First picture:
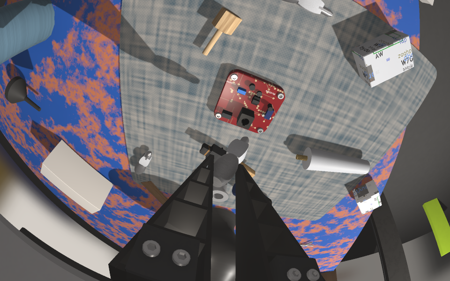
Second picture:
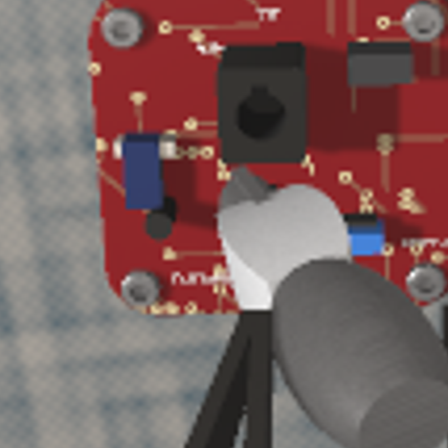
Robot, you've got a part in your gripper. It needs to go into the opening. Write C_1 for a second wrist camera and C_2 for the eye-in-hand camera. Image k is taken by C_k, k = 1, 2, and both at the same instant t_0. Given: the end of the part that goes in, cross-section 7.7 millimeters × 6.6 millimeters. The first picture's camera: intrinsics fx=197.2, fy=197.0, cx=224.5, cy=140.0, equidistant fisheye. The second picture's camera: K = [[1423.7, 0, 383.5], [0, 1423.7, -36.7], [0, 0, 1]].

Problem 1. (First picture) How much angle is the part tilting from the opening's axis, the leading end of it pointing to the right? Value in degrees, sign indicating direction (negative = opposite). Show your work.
Leading end at (246, 138)
50 mm back along its center line: (218, 176)
If it were straight, that would be at (244, 188)
The difference has a component of 26.2 px to the left
At about 1.6 px/mm, that's 26.2 / 1.6 = 16.4 mm
Its rear end leans asin(16.4 / 50) = 19° that way, so its leading end points to the right
=> +19
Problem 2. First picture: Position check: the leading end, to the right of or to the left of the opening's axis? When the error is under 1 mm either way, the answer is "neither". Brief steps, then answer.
Leading end at (246, 138), opening at (245, 121)
Gap along the axis ≈ 23.7 mm
Pushed straight in, it lands at (246, 121)
Its miss has a component of 1.7 px to the right
Scale that way ≈ 1.1 px/mm
Offset = 1.7 / 1.1 = 1.5 mm
=> Right
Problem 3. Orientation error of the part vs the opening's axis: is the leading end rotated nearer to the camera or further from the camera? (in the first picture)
Further
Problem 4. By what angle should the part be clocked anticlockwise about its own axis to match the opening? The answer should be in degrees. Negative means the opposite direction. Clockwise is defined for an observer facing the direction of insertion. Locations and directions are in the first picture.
-10
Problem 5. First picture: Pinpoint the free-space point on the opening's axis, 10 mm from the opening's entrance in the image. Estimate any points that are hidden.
(245, 128)
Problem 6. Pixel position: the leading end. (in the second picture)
(238, 189)
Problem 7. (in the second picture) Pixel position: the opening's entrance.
(261, 116)
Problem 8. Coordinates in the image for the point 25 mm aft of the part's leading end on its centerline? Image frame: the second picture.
(302, 277)
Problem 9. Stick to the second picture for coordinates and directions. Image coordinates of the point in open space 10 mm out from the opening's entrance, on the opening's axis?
(256, 144)
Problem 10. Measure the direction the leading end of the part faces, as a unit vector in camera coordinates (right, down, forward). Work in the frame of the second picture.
[-0.37, -0.25, 0.89]
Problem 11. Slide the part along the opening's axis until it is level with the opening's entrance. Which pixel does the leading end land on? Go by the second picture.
(251, 119)
